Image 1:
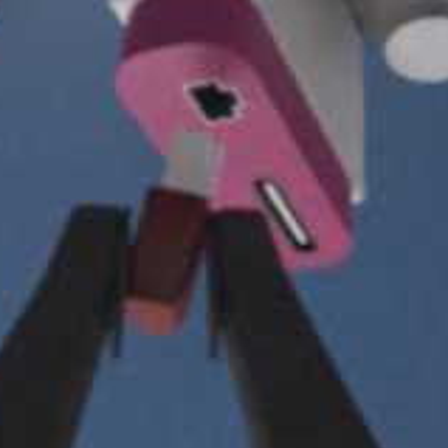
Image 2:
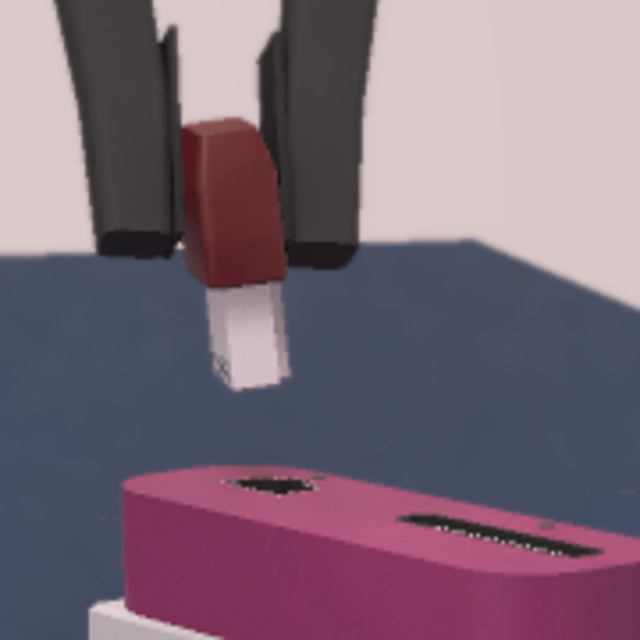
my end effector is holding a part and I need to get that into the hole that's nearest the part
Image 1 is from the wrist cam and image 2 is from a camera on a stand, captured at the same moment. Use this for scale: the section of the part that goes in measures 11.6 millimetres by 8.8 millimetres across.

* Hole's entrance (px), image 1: x=211, y=102
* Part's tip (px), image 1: x=194, y=146
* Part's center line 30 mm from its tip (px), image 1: x=160, y=284
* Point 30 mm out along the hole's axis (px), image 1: x=197, y=225
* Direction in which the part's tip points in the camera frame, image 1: [0.20, -0.78, 0.60]
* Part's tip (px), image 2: x=247, y=379
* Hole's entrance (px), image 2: x=271, y=486
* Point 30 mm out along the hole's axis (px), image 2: x=267, y=274
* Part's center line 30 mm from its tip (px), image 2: x=224, y=171
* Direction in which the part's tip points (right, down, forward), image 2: [0.13, 0.98, 0.14]
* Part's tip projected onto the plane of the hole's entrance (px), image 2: x=249, y=482
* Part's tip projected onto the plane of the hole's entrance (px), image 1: x=201, y=89
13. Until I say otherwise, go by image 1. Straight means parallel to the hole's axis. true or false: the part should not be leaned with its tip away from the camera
false
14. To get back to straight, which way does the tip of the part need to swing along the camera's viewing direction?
Away from the camera
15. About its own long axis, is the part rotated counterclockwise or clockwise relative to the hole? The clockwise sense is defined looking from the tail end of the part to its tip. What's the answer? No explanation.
Clockwise
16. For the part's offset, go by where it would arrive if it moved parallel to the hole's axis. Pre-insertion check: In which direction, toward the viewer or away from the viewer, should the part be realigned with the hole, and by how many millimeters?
Away from the viewer, 4 mm
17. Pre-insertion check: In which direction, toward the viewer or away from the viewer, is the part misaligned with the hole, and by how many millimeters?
Toward the viewer, 4 mm
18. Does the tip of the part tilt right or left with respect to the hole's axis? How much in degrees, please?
Right, 5.7 deg
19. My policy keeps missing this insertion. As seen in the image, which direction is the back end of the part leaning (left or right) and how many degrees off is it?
Left, 5.7 degrees
